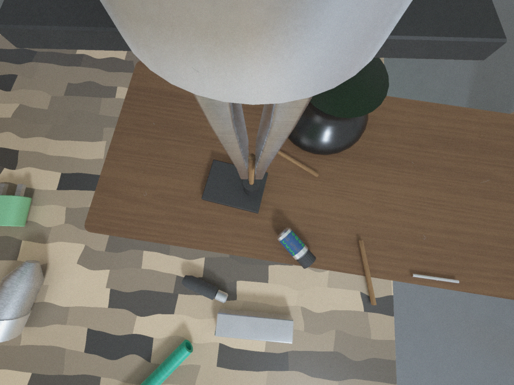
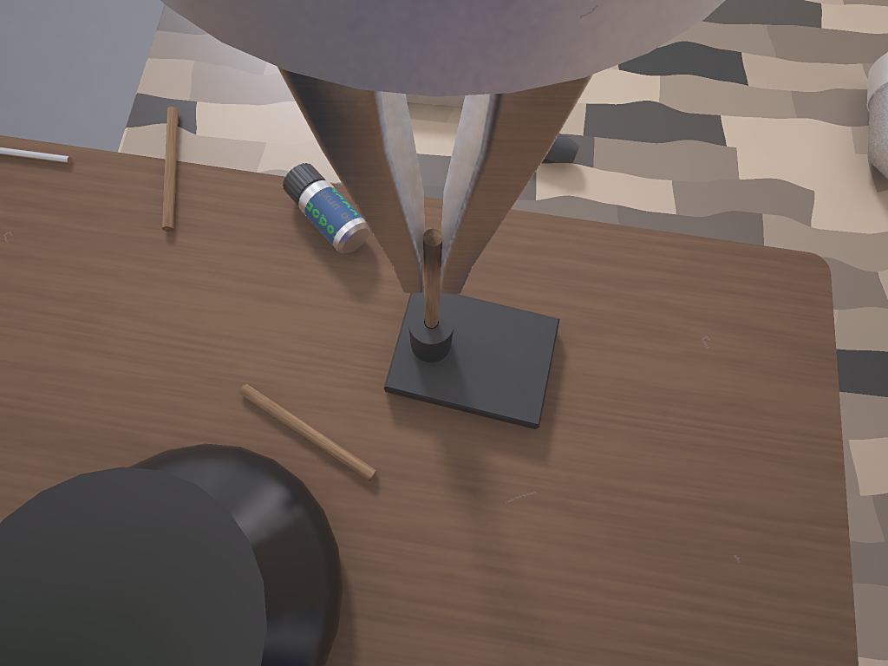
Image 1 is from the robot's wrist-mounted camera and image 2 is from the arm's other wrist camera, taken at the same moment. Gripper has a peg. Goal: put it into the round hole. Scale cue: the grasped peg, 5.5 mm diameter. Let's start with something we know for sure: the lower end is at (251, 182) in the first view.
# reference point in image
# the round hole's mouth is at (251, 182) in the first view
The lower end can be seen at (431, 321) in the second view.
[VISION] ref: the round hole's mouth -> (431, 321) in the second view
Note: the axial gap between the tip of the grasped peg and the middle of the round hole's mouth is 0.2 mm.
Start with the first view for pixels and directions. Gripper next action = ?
It's lined up and straight, so push it straight in.
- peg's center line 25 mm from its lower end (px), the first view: (251, 175)
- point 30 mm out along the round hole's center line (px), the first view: (251, 174)
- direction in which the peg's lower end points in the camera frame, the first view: [-0.02, 0.19, 0.98]
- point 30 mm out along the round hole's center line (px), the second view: (431, 295)
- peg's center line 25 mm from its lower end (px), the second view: (431, 299)
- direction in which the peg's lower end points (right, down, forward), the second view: [-0.02, 0.29, 0.96]
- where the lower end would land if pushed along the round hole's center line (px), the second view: (431, 321)
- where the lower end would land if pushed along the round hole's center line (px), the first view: (251, 182)
